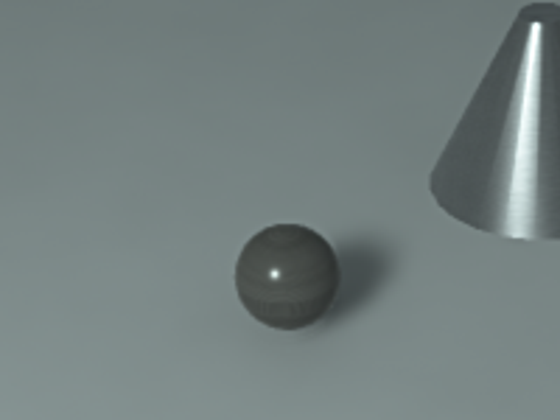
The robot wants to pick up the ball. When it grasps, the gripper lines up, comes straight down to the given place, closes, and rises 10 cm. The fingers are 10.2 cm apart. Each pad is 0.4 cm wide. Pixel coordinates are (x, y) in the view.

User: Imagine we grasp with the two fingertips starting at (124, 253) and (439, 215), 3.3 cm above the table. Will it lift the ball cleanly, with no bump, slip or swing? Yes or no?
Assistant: No
